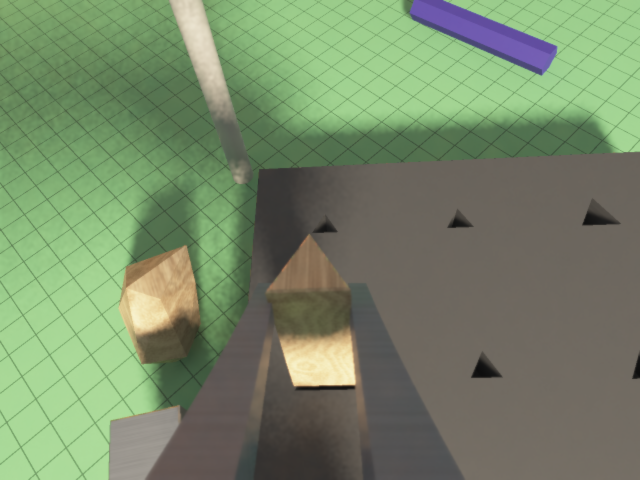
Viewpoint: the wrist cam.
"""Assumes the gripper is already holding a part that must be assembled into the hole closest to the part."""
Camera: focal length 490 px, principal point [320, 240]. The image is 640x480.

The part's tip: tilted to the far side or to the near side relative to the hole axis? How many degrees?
7° to the near side
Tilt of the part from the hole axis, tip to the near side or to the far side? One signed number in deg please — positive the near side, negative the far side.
+7
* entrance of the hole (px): [325, 371]
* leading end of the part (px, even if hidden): [325, 368]
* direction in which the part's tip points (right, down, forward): [0.08, 0.62, 0.78]
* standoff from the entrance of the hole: 3.9 mm
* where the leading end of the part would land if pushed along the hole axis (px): [325, 371]
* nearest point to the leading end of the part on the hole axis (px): [325, 368]
